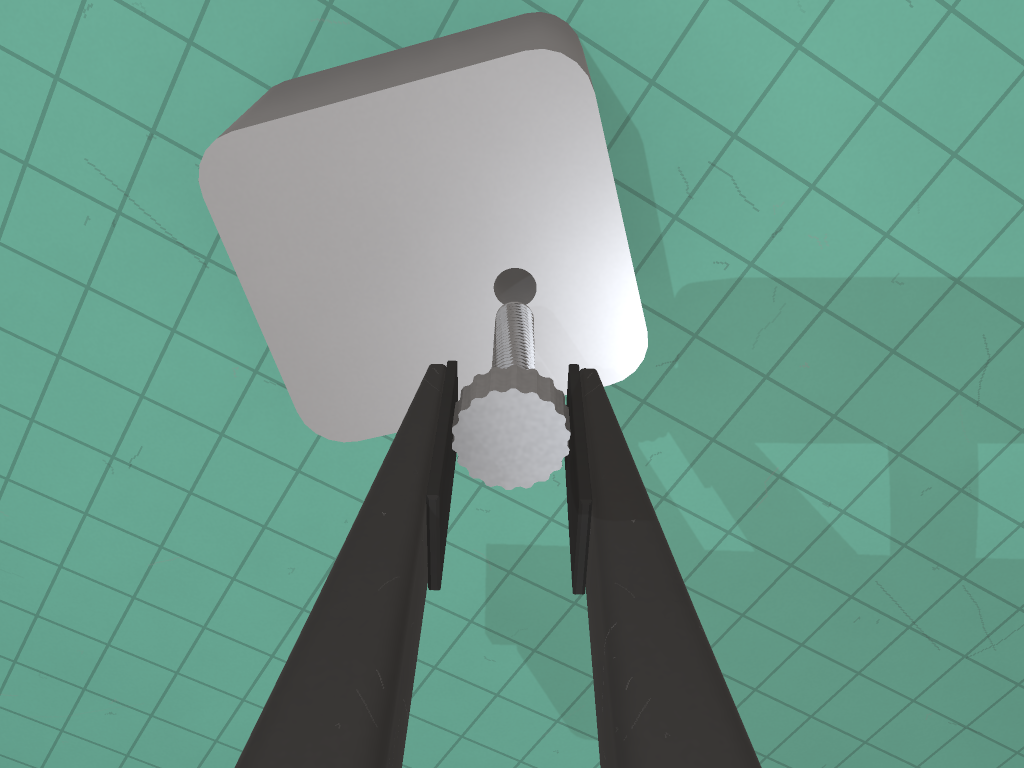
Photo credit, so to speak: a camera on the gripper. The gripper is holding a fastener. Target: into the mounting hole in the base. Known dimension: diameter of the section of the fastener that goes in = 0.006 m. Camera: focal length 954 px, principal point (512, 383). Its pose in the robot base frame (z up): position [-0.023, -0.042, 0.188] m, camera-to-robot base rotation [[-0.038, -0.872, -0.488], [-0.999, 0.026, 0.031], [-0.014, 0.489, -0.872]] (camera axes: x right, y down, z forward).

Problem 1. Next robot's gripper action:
It's lined up and straight, so slide it straight in.
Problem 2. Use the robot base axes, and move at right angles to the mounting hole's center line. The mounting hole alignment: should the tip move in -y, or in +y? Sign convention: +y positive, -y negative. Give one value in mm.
0.1
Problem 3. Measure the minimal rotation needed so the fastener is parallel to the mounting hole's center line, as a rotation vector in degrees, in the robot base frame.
[0, 0, 0]
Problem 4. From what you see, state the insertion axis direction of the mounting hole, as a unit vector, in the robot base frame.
[0.00, 0.00, -1.00]
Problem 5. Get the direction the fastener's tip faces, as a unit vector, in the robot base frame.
[0.00, 0.00, -1.00]
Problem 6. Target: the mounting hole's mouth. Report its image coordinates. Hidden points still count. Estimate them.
(515, 287)
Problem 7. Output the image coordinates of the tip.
(514, 318)
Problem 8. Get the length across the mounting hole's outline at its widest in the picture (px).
43 px
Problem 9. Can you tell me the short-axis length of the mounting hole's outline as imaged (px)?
39 px
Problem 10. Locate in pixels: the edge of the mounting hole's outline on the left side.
(493, 287)
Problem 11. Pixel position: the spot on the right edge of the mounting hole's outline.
(536, 288)
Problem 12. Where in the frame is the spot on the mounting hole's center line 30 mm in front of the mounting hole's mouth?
(512, 378)
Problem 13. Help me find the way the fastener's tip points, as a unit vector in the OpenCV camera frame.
[0.02, -0.49, 0.87]
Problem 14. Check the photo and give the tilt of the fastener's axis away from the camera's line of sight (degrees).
25 degrees
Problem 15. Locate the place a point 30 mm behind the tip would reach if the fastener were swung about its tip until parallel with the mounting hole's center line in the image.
(511, 422)
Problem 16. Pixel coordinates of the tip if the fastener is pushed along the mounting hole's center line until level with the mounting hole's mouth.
(515, 288)
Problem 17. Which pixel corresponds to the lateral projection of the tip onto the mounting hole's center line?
(514, 317)
